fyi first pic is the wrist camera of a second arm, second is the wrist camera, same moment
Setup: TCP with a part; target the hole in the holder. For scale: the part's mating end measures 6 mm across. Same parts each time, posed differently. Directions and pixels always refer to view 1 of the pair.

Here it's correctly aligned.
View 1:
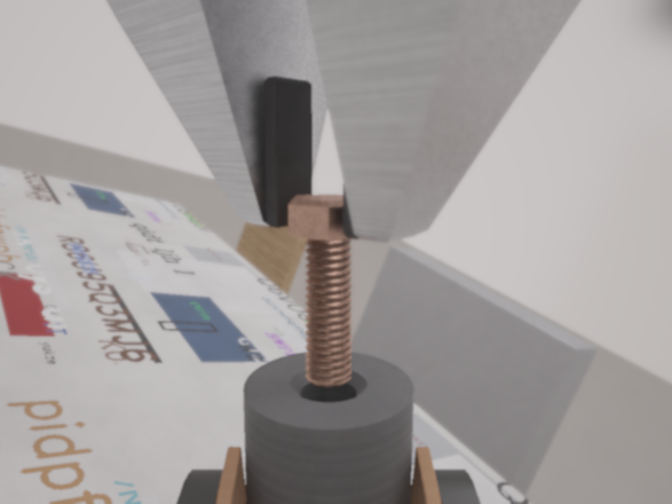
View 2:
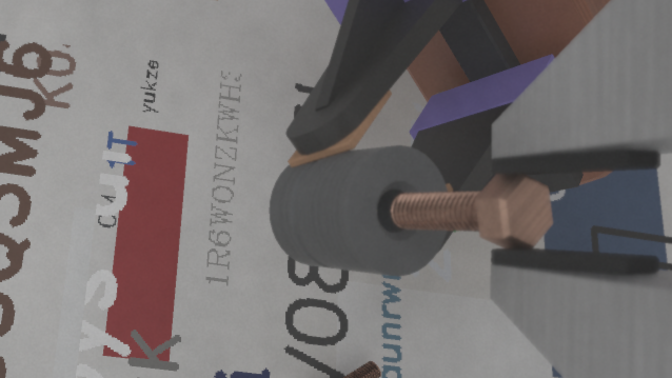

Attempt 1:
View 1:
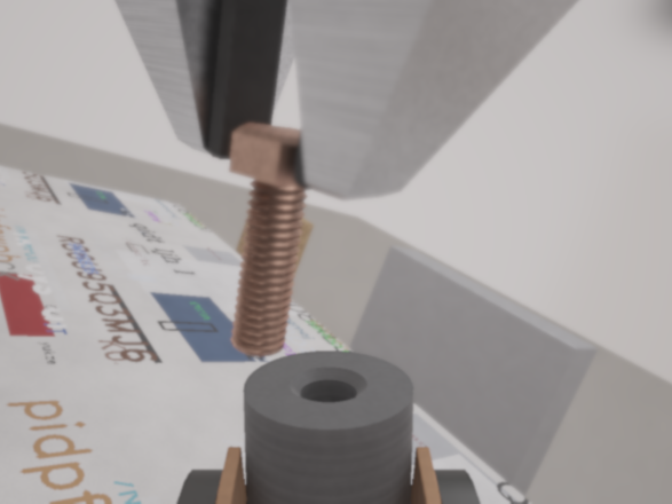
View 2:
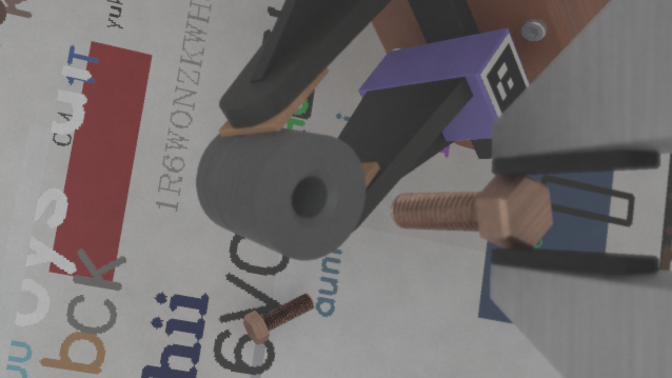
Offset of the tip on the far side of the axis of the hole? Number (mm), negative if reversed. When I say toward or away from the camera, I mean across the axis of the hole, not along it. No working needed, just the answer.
-7.9
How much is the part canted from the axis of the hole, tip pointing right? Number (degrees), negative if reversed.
-8.7
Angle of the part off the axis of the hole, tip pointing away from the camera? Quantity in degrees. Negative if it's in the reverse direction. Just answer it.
7.4
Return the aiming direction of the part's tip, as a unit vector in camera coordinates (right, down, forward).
[-0.16, 0.95, 0.27]

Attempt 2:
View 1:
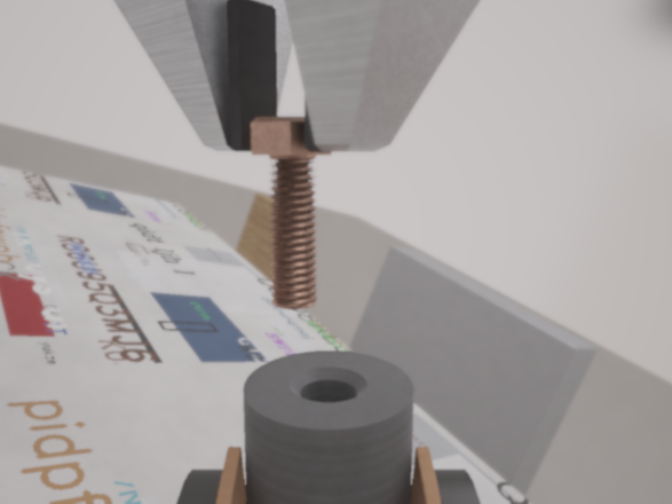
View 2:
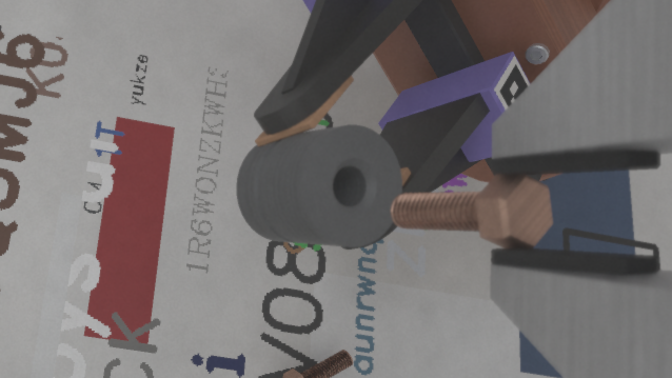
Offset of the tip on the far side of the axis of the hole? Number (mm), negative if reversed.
1.6
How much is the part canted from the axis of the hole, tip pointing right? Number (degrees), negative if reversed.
0.0
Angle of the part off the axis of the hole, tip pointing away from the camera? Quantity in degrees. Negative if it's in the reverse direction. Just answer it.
0.0
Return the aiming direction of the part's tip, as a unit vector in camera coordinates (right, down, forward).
[0.00, 0.99, 0.16]

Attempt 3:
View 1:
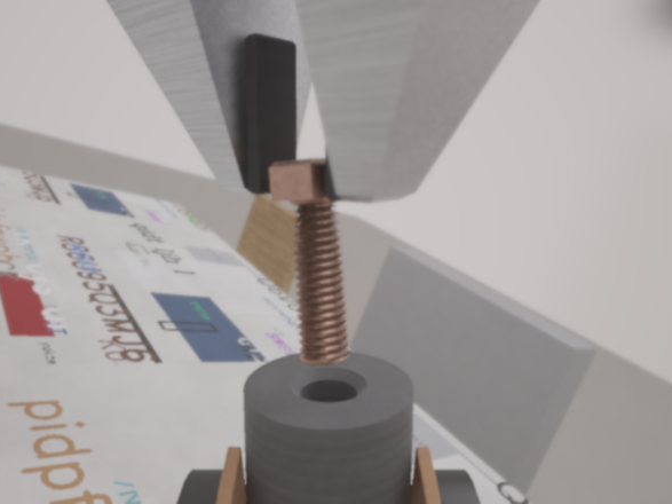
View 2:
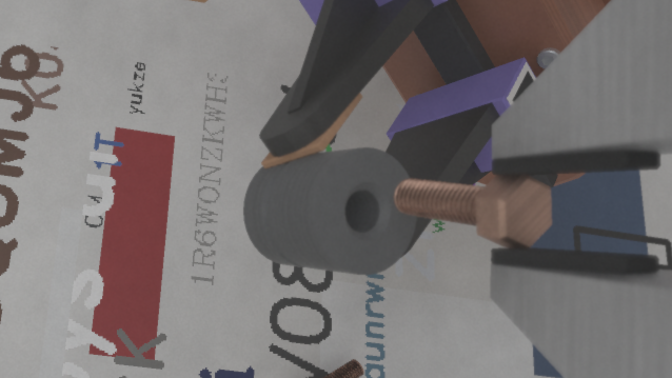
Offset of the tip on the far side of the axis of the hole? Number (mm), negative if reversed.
-4.4
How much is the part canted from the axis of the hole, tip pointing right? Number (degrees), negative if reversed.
3.7
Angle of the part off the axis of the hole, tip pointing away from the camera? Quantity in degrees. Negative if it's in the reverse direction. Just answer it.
-5.7
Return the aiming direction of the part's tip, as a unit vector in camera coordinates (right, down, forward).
[0.06, 1.00, 0.06]
